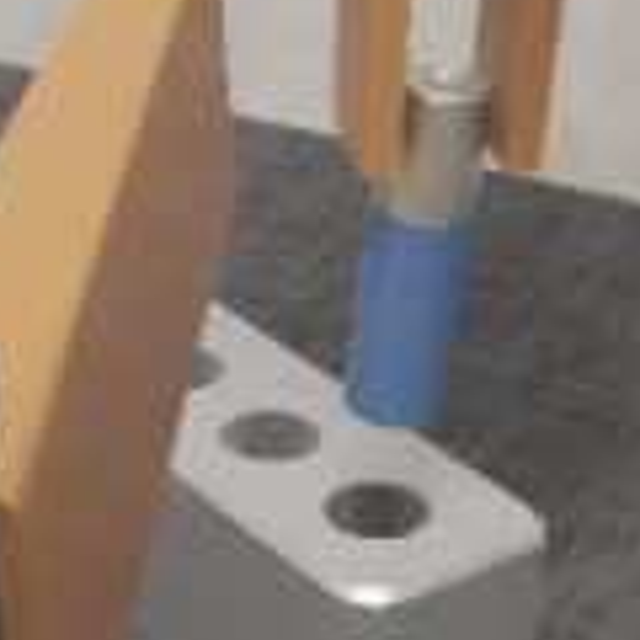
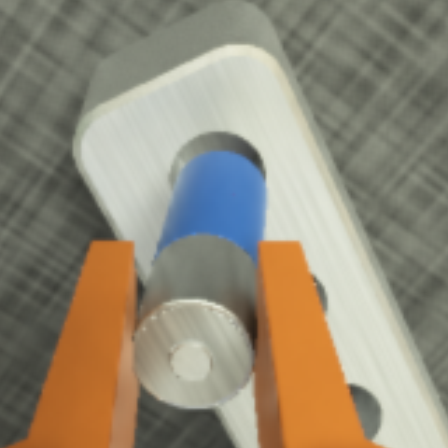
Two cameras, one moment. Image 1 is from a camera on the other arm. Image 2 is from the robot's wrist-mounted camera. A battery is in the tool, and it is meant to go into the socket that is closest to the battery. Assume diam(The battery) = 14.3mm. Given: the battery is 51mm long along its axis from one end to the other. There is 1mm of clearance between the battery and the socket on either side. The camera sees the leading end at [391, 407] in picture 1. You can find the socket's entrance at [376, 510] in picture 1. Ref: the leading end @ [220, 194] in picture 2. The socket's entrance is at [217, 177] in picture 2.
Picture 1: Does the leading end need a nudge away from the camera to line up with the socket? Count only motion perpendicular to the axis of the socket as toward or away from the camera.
yes

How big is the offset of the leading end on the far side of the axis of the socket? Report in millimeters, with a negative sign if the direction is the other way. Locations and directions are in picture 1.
-5

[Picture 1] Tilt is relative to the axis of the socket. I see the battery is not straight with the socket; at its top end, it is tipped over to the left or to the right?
It is tipped to the right.

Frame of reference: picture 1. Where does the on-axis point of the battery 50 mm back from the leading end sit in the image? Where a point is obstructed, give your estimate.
[444, 80]

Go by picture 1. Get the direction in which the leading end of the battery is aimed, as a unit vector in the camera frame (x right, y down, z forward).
[-0.17, 0.94, 0.31]

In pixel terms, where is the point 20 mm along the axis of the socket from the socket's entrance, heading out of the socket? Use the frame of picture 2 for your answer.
[220, 224]

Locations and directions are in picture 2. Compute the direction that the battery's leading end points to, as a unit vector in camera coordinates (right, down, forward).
[0.08, -0.48, 0.87]

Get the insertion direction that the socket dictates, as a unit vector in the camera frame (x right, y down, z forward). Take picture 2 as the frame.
[0.00, -0.48, 0.88]

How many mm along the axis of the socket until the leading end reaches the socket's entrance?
20 mm

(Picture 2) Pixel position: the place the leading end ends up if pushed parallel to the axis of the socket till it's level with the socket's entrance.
[218, 151]

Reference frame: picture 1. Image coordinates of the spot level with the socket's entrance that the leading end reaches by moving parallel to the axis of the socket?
[383, 527]
